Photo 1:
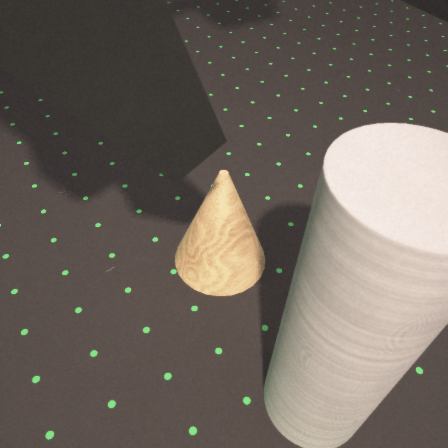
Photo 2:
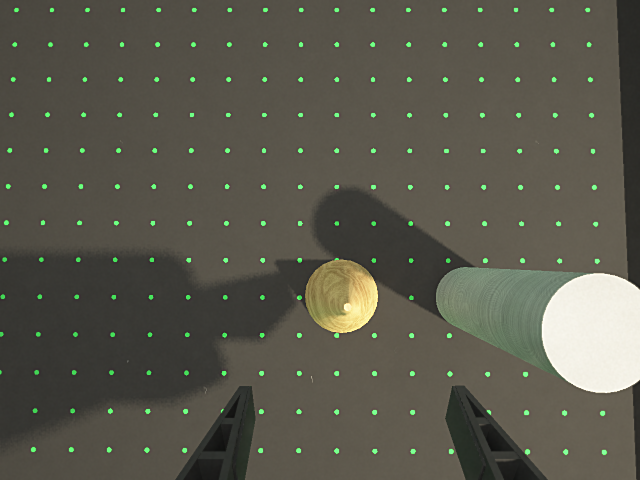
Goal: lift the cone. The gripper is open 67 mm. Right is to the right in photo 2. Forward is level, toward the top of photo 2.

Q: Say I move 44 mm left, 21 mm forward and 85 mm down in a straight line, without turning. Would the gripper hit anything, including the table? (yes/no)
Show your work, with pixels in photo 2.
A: Path of the gripper's tip: (351, 402) to (262, 309)
Height above the table: 94 mm to 9 mm
After 68 mm, a finger hits the cone at (348, 316).
Answer: yes
